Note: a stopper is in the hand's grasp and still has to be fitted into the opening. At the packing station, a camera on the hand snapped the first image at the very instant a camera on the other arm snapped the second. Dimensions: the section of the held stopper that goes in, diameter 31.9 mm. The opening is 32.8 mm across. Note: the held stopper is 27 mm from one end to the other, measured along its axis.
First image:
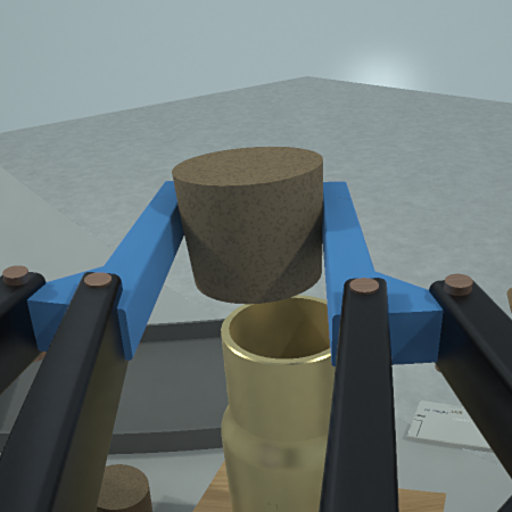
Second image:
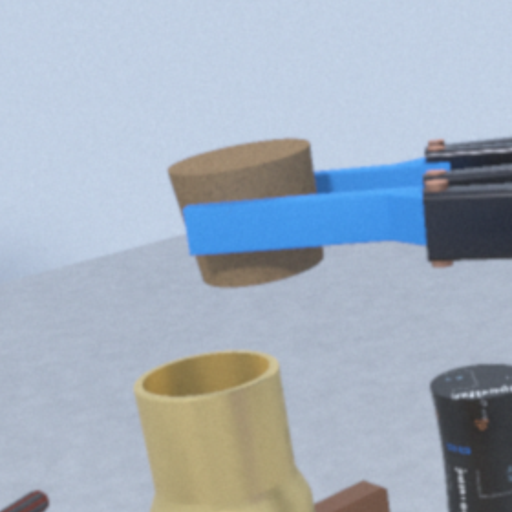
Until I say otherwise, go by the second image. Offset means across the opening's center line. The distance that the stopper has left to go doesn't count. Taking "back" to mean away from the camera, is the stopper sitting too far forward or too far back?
too far forward
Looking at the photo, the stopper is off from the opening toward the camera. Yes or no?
Yes
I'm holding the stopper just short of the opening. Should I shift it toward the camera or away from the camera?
I should shift it away from the camera.
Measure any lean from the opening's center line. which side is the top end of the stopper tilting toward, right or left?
left
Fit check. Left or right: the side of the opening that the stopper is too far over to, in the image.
Right
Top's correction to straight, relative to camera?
2° away from the camera.
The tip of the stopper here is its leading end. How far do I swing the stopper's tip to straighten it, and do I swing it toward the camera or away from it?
2°, toward the camera
